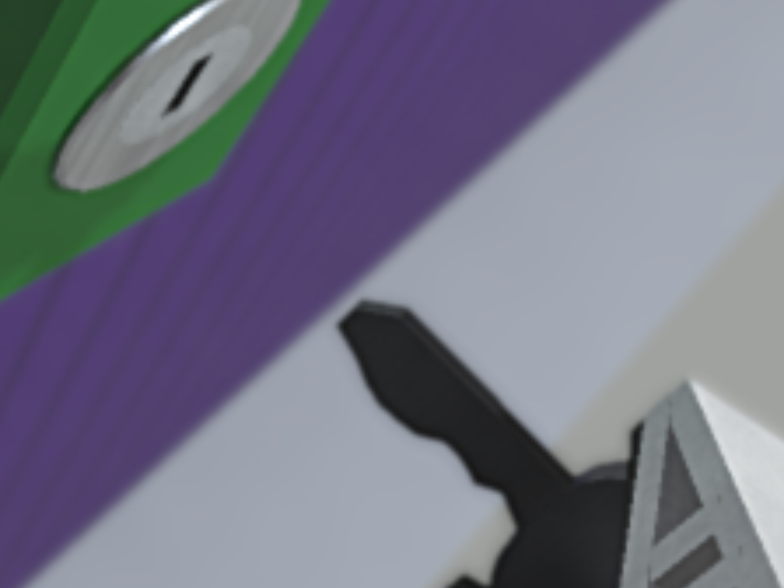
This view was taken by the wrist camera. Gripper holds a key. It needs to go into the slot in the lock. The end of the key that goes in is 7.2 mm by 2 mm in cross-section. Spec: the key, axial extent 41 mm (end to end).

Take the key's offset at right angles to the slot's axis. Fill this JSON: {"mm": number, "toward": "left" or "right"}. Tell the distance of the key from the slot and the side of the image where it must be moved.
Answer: {"mm": 2.8, "toward": "right"}
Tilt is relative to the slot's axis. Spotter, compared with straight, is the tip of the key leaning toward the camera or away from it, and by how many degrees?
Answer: Toward the camera, 8.1°
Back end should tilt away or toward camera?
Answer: toward
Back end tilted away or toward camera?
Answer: away
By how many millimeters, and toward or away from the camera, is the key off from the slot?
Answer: 2.4 mm toward the camera.
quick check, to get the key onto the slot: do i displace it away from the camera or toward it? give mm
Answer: away from the camera, 2.4 mm
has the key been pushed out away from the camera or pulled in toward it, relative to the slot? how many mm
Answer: pulled in toward the camera, 2.4 mm
